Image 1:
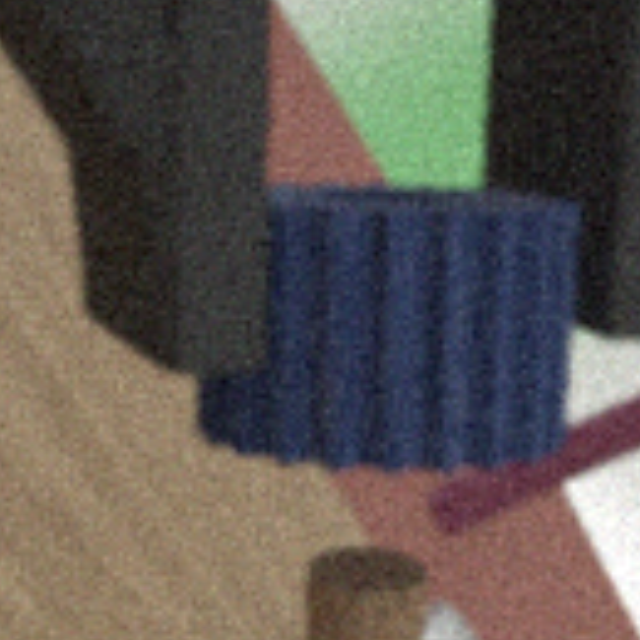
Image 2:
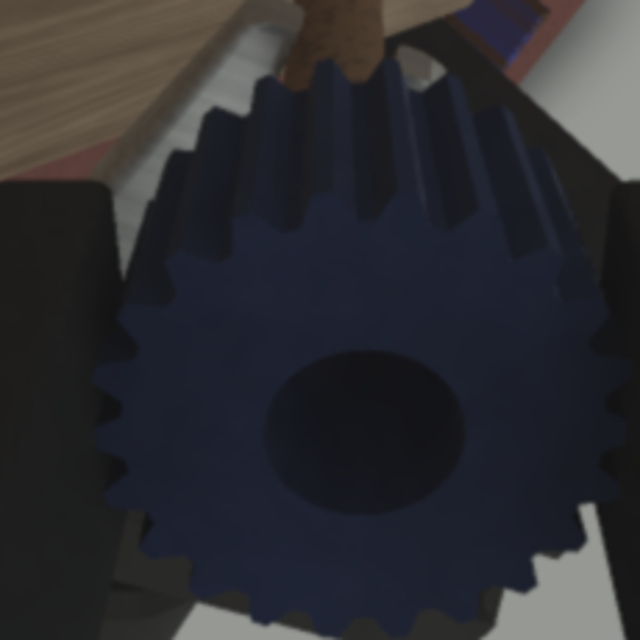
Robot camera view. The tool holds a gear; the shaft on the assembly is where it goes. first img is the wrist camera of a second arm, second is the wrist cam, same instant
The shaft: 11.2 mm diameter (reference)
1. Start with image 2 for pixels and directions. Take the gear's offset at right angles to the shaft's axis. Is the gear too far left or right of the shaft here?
right
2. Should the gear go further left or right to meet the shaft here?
left
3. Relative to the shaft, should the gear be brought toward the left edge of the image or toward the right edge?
It should be brought toward the left edge.
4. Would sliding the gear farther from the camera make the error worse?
No
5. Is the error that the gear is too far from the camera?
No
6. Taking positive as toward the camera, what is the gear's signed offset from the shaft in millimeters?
+4.1 mm
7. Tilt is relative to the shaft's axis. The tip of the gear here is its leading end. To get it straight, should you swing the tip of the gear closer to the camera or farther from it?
closer
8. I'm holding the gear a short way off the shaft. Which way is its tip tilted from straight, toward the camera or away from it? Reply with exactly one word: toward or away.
away
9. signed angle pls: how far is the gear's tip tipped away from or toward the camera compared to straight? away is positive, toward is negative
+6.5°
